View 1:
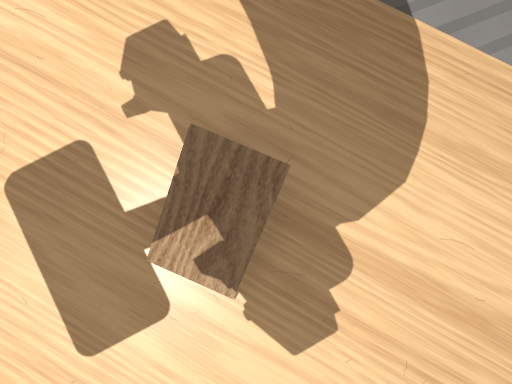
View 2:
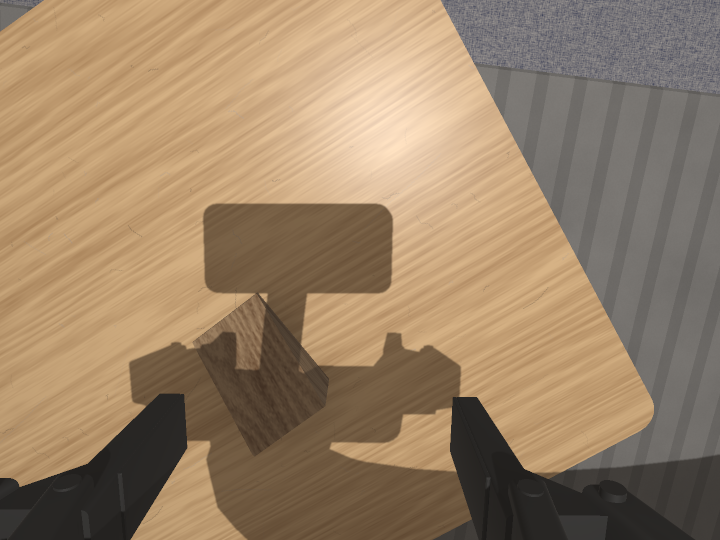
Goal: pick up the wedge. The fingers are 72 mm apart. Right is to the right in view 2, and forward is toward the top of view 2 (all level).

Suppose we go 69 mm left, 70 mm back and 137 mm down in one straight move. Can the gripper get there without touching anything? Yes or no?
No
